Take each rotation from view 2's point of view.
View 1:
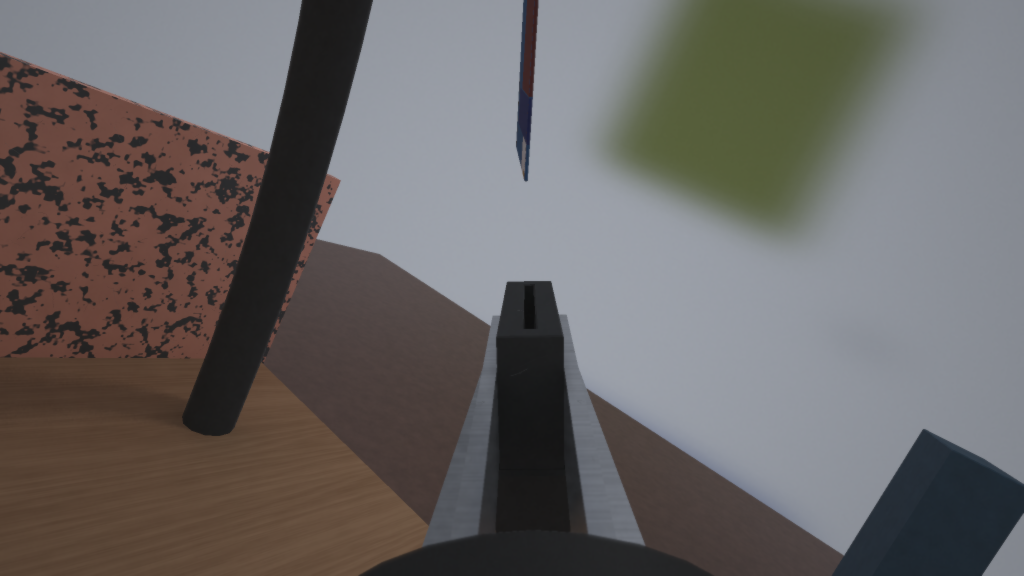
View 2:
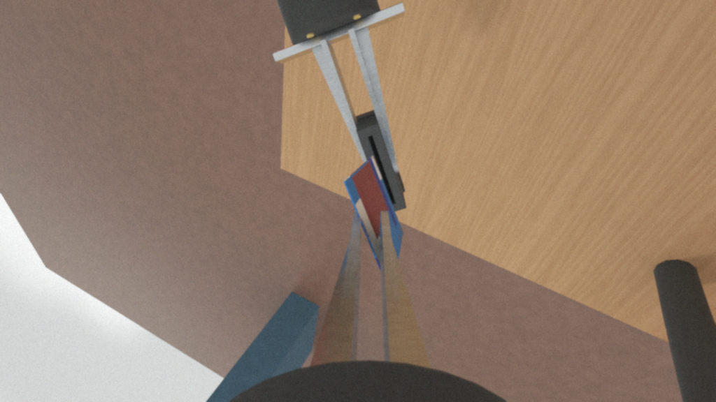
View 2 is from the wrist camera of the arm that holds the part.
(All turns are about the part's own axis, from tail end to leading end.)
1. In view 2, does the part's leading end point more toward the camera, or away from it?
away

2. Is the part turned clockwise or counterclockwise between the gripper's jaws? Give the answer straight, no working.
counterclockwise
